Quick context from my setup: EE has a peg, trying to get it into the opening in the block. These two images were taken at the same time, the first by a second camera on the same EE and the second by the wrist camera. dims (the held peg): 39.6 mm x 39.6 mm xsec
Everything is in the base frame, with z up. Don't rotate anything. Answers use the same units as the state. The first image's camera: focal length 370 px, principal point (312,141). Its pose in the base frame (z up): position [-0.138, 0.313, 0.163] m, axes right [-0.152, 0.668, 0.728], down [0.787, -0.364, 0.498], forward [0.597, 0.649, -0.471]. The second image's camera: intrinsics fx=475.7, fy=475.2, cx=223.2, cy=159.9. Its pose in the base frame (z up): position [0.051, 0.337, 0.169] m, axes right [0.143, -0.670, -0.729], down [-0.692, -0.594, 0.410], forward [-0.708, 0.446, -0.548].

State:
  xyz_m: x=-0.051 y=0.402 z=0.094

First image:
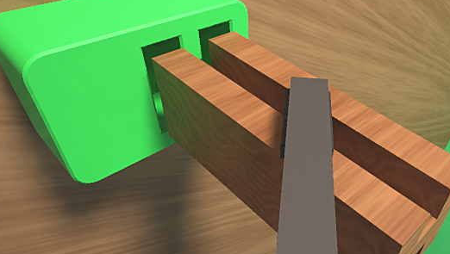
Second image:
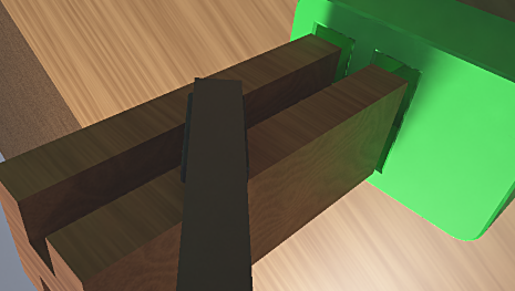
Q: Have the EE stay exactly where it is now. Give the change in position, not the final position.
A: x=0.000 y=0.000 z=0.000
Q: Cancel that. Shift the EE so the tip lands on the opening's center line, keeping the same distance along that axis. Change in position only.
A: x=0.000 y=0.001 z=0.000
